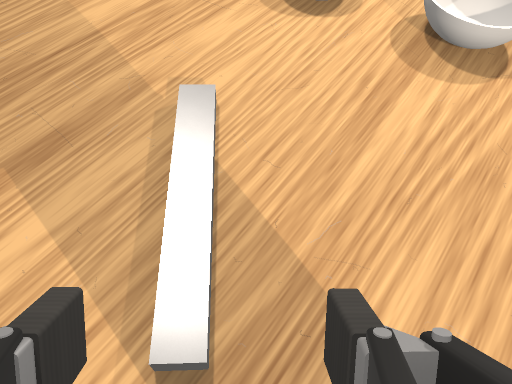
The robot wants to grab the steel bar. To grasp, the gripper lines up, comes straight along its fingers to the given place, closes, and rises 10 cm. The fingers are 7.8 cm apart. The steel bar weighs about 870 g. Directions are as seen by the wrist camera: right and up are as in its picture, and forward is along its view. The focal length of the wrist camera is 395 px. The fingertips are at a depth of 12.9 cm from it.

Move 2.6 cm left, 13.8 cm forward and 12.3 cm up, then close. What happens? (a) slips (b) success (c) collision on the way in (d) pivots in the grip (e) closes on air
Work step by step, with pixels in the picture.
Open fingertips: [134, 72] and [251, 75]
Their height above the table: 6.1 cm
Way in: clear.
Between the pads: nothing. They close 4.9 cm short of it.
Answer: e

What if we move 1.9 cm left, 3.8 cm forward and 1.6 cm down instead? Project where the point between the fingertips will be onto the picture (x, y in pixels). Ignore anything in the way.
[173, 332]

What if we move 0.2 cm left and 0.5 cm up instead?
[199, 309]

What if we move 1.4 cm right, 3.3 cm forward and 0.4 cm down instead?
[251, 309]

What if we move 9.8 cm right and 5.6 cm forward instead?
[431, 285]
